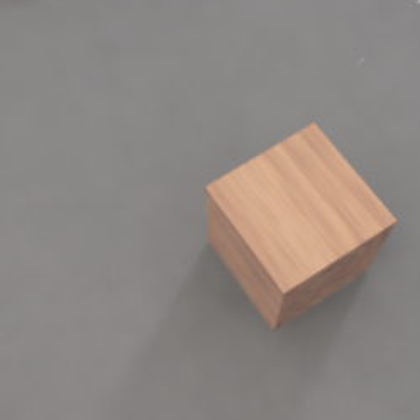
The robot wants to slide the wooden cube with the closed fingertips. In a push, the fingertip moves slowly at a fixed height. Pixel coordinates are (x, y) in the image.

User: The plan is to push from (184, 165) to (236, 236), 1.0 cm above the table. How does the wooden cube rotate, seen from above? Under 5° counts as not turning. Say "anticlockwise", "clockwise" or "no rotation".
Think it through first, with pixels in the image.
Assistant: In the image, it goes mostly down.
The center of mass is at (293, 231). Projected to the push's height, it's at (290, 241).
The push's line passes left of the center of mass.
Pushing down, left of the center of mass, turns it counterclockwise.
Answer: anticlockwise
